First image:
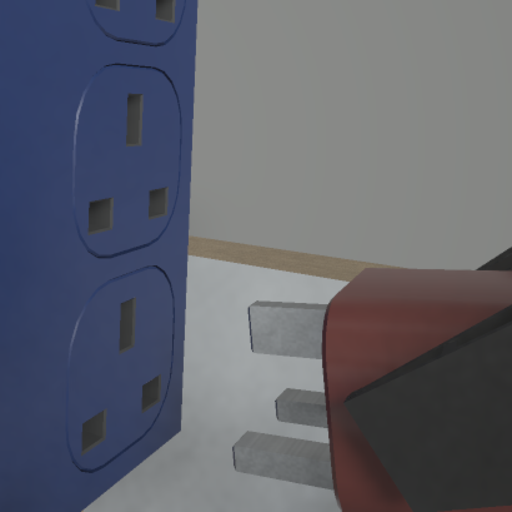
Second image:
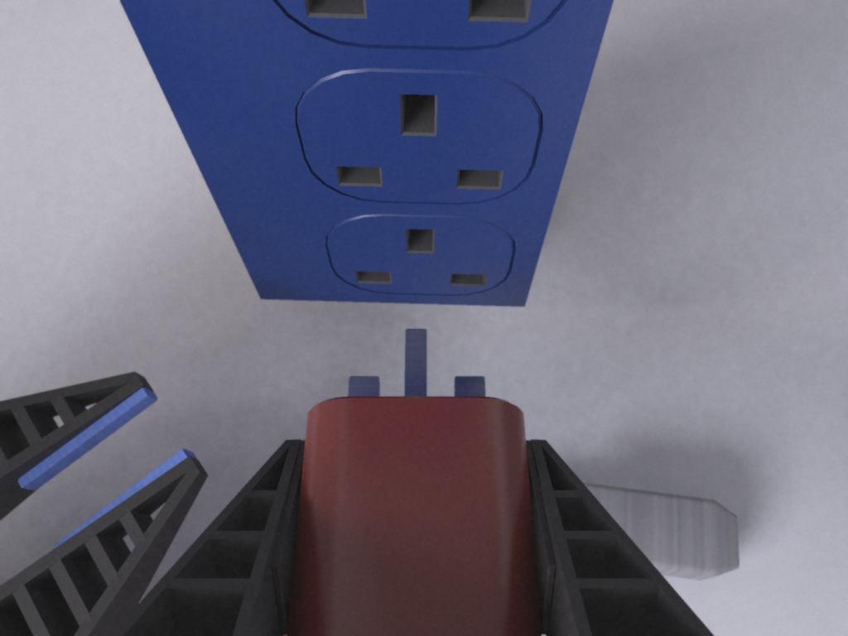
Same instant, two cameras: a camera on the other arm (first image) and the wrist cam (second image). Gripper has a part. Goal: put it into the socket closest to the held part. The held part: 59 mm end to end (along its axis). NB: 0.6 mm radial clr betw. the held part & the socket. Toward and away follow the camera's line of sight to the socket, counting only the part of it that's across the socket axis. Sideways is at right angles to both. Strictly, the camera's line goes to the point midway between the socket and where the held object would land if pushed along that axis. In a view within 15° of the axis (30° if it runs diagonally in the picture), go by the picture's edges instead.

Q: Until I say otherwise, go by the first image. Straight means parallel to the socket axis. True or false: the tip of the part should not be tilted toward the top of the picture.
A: False
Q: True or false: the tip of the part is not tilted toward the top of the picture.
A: True
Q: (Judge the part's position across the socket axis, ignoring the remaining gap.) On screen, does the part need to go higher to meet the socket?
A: No
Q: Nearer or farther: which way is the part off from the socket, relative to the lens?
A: Nearer
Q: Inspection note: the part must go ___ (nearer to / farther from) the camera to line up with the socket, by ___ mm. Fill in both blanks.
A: Farther from, 1.8 mm
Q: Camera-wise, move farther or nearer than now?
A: Farther
